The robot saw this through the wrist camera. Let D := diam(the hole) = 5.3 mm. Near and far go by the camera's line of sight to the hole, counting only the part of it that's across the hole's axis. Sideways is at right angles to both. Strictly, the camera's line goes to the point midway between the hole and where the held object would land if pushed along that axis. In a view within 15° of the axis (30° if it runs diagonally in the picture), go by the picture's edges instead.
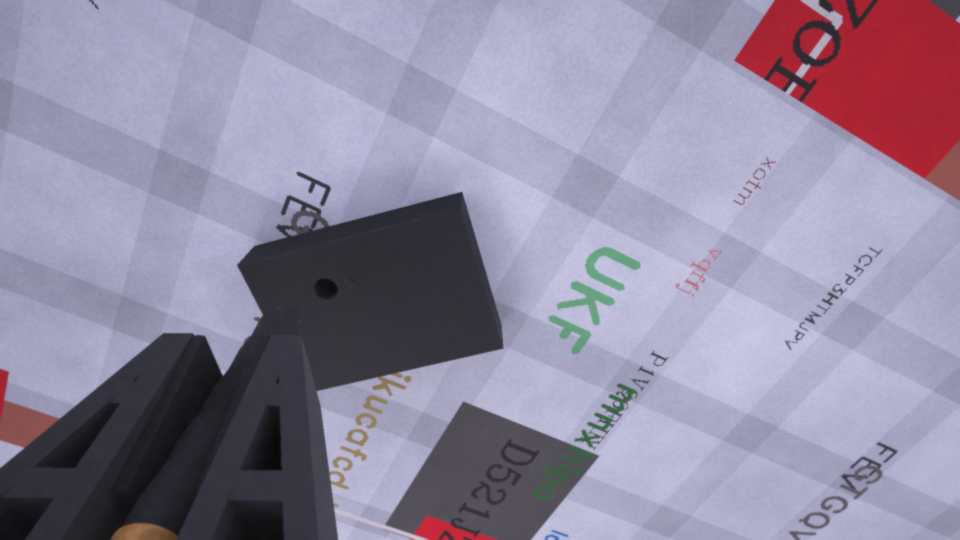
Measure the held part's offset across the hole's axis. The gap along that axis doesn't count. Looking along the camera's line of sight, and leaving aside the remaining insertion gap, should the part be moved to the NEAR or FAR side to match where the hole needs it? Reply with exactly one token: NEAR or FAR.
FAR
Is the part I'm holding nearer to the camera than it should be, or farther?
It's nearer than it should be.
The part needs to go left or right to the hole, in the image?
Right
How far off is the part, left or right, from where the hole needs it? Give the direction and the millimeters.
4.0 mm left
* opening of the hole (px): (325, 289)
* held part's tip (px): (288, 315)
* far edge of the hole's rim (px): (320, 297)
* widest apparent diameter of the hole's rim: 25 px
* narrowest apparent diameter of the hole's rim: 20 px
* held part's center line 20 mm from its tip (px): (249, 381)
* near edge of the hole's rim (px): (330, 280)
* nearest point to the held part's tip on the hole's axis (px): (303, 332)
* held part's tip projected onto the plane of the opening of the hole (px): (313, 273)
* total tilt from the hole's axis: 0 degrees
